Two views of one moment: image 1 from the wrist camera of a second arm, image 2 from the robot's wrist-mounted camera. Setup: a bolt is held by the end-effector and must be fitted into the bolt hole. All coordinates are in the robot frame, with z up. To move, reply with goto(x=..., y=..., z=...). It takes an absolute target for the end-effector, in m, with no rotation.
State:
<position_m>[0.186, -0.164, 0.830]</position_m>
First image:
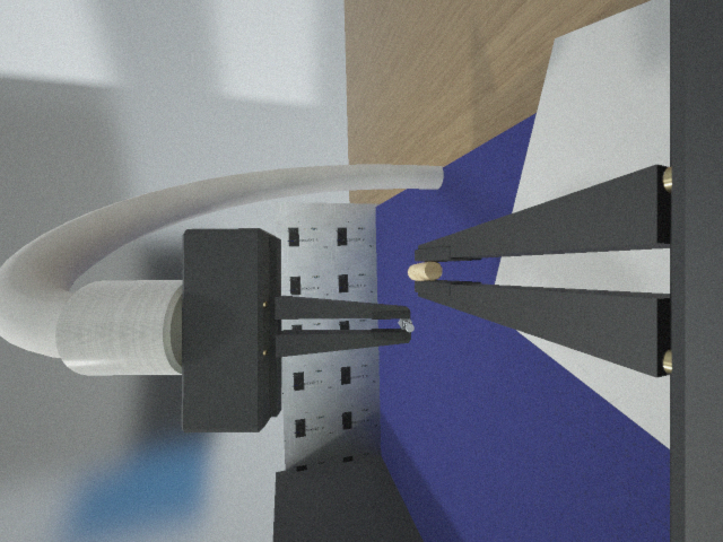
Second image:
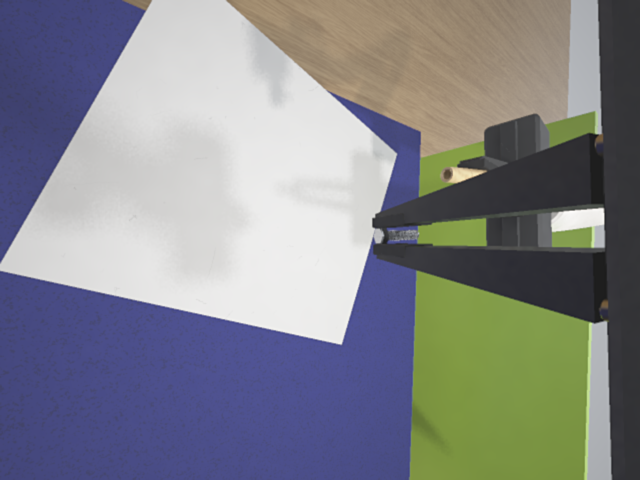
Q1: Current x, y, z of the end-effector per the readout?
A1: [0.186, -0.164, 0.830]
